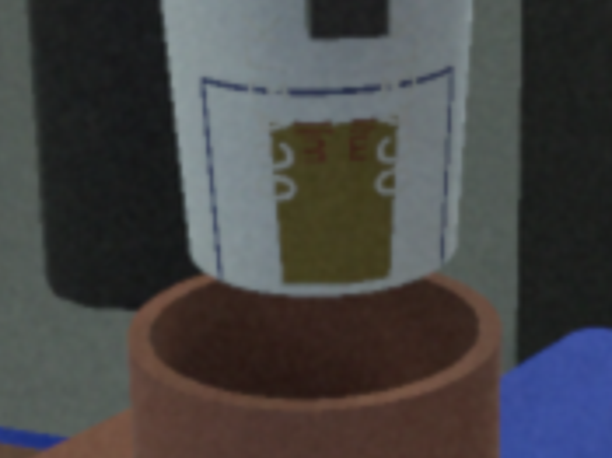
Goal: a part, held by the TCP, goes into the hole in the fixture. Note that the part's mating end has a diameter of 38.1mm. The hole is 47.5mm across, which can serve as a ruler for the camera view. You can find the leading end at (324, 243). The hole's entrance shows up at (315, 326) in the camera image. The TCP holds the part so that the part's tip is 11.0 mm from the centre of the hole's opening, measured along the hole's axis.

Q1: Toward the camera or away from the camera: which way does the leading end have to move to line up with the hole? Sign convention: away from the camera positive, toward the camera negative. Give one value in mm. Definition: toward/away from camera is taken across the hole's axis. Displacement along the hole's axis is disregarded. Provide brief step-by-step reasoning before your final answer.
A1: Leading end at (324, 243), hole at (315, 326)
Gap along the axis ≈ 11.0 mm
Pushed straight in, it lands at (325, 314)
Its miss has a component of 12.0 px away from the camera
Scale that way ≈ 2.79 px/mm
Offset = 12.0 / 2.79 = 4.3 mm
So: -4.3
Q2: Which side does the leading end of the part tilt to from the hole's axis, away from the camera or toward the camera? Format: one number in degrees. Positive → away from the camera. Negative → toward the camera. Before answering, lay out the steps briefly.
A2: If it were straight, the part would be seen about 69° from end-on
It's seen about 69° from end-on
Its upper end leans 69 - 69 = 0°
So: 0
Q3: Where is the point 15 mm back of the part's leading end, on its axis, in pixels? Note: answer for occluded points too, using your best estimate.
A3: (321, 145)
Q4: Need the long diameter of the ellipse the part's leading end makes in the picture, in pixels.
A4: 264
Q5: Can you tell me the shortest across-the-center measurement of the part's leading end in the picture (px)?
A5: 96
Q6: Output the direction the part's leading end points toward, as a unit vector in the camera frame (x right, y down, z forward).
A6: [0.00, 0.95, 0.31]
